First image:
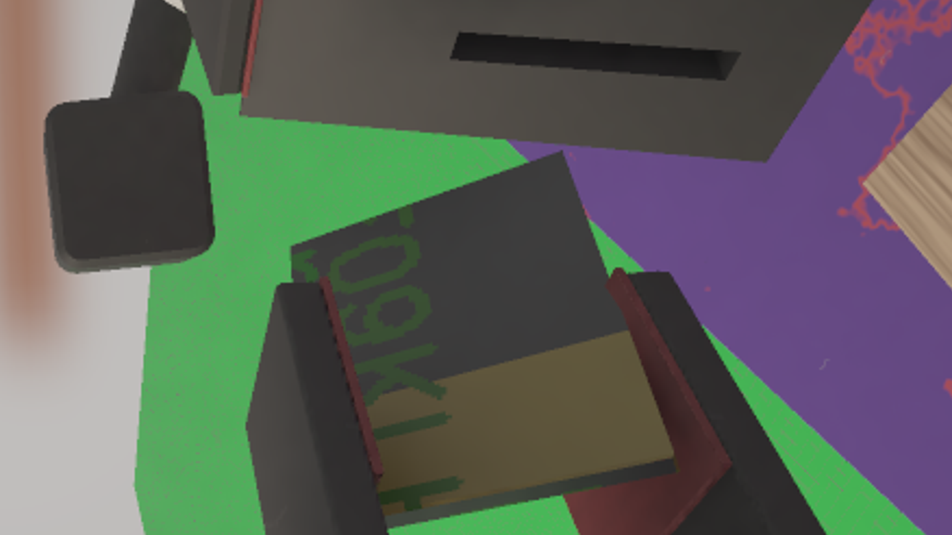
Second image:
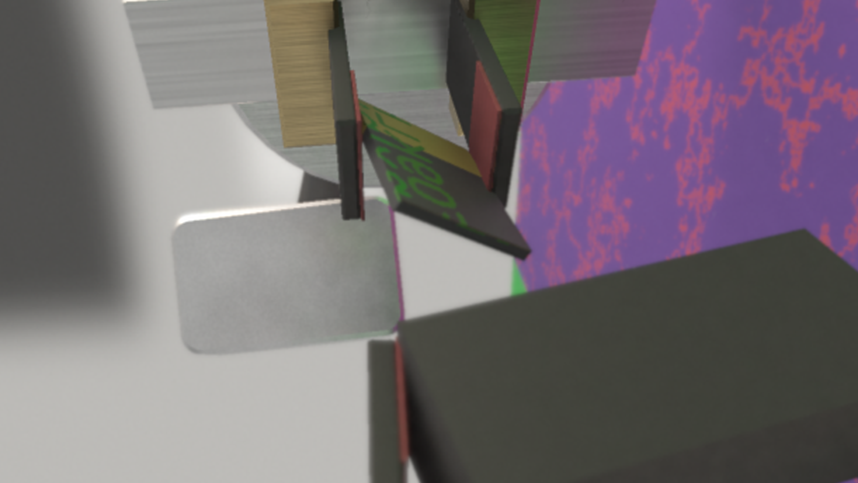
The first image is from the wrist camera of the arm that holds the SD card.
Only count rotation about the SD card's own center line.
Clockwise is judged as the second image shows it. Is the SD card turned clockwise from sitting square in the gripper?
Yes
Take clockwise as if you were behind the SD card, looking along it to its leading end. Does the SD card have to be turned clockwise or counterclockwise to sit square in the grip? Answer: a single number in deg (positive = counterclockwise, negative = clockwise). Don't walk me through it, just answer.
-32
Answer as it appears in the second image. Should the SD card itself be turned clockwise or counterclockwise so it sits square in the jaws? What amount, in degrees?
Counterclockwise, 32°
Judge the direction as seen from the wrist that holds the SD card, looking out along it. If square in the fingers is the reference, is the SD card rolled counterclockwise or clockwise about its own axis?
Counterclockwise
